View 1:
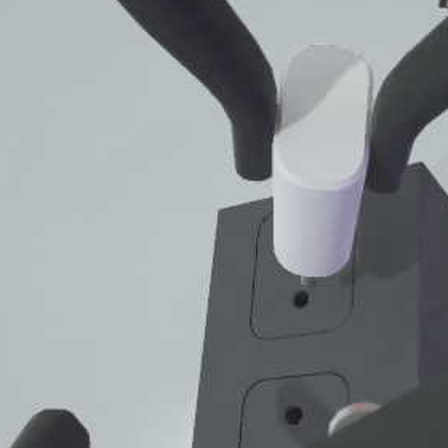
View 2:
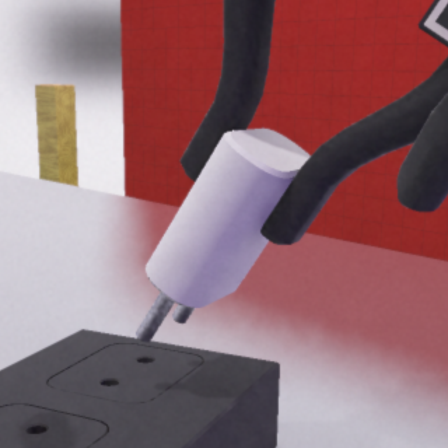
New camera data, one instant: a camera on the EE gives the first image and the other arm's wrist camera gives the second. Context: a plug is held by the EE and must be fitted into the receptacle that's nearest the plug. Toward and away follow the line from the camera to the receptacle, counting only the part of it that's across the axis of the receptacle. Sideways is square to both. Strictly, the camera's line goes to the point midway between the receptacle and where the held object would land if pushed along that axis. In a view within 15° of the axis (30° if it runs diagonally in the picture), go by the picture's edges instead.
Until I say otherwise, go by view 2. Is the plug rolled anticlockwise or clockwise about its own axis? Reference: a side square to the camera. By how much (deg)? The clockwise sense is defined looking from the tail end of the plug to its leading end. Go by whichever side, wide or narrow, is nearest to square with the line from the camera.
clockwise, 16.3°

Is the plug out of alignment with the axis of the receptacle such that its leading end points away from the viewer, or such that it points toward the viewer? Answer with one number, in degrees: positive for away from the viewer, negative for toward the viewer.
16.2

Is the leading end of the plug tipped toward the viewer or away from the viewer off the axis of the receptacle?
away

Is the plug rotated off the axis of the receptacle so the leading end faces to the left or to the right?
left

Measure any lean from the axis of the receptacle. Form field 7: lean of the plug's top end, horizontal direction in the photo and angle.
Right, 27.8°

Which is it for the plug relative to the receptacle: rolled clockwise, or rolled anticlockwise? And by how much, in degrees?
clockwise, 1.4°

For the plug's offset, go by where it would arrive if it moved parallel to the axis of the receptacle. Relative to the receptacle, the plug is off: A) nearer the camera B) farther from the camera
A

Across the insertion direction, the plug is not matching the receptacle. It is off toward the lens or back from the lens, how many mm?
Toward the lens, 7.9 mm.
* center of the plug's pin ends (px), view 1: (312, 246)
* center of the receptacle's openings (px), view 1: (302, 267)
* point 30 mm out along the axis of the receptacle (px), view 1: (240, 220)
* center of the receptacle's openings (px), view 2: (128, 370)
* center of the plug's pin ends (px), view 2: (160, 328)
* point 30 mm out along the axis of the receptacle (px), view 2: (126, 264)
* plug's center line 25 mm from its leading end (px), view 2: (208, 253)
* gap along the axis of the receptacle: 14.6 mm
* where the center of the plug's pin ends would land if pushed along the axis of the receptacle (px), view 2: (161, 380)
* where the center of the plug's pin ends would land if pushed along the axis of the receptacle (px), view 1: (339, 268)
